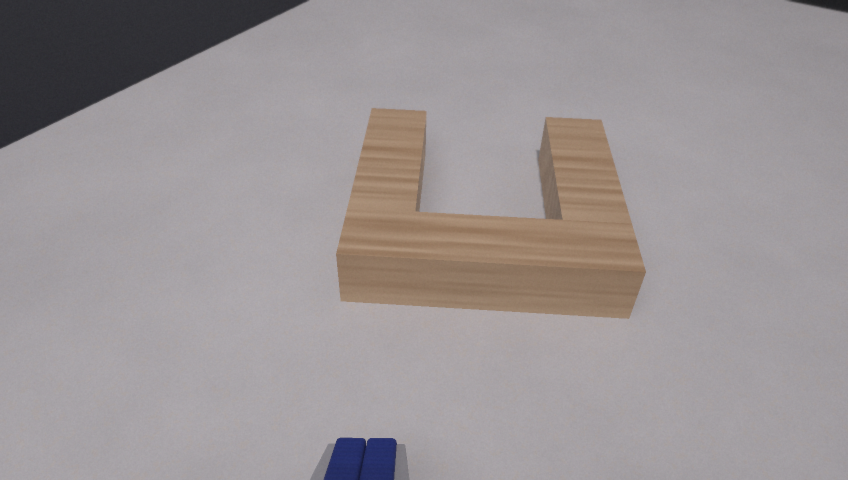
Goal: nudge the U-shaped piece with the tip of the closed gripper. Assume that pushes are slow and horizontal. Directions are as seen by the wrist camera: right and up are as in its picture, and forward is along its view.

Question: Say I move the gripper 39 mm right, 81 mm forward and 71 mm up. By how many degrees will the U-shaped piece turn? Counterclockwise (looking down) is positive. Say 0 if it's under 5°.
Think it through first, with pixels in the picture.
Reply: The push goes from (366, 470) to (495, 189).
In the picture, it goes mostly up.
The center of mass is at (485, 212). Projected to the push's height, it's at (485, 207).
The push's line passes through the center of mass.
Pushing up, through the center of mass, slides it with almost no turn.
Answer: 0
